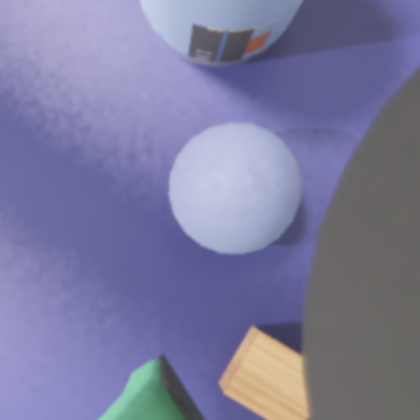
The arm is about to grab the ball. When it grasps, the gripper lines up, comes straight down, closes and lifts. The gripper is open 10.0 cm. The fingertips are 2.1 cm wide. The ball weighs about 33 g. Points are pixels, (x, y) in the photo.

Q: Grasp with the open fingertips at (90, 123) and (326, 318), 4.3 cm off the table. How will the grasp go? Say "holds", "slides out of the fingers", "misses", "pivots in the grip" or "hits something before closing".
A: slides out of the fingers
